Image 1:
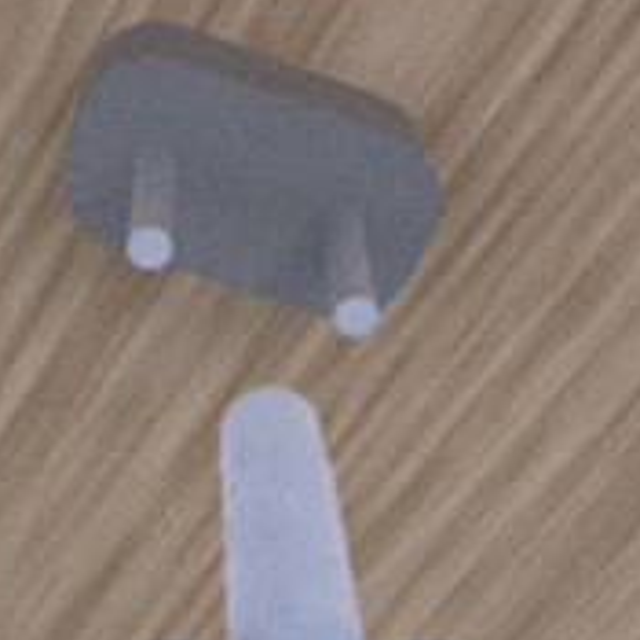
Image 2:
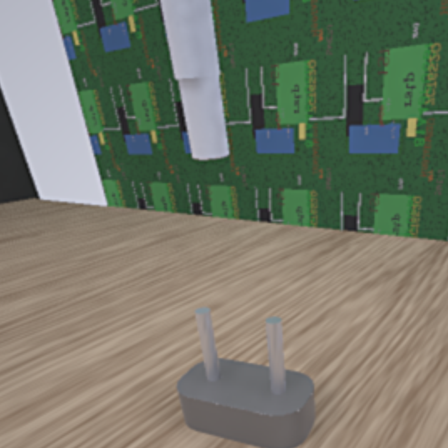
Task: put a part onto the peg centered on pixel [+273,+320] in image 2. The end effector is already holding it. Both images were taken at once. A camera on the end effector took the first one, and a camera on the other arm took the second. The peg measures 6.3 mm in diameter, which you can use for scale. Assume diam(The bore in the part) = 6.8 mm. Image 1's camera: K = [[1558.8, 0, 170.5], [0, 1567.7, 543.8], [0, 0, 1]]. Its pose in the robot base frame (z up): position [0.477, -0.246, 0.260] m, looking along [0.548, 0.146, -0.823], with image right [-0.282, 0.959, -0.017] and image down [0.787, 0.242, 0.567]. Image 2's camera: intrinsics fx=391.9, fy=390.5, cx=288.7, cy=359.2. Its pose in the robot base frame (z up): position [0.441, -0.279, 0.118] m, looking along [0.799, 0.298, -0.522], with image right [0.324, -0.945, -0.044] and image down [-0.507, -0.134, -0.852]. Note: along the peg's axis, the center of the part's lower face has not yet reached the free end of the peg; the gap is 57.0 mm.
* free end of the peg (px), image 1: (150,248)
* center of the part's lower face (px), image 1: (269,431)
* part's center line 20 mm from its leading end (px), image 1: (278,515)
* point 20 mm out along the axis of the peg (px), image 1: (145,311)
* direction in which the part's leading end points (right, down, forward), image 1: [0.01, -0.48, 0.88]
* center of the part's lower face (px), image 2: (211,156)
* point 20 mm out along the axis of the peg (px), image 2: (269,269)
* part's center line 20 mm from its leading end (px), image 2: (197,74)
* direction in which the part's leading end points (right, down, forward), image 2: [0.06, 0.79, 0.61]
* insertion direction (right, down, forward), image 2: [0.04, 0.85, 0.52]
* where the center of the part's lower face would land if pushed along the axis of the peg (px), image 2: (233,325)
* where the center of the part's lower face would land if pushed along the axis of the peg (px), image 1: (255,225)
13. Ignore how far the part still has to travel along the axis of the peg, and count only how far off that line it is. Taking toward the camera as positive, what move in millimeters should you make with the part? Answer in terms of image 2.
-1.1 mm
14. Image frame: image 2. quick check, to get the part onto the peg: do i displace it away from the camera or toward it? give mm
away from the camera, 1.1 mm
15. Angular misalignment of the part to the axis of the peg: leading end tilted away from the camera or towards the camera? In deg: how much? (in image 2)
away, 6°
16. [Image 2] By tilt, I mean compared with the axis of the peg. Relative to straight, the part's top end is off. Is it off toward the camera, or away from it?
toward
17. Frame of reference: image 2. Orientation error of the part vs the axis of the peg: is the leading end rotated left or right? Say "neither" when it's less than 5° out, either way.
neither
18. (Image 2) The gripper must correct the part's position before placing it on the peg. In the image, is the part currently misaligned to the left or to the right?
To the left
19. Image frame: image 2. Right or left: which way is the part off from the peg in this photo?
It's off to the left.
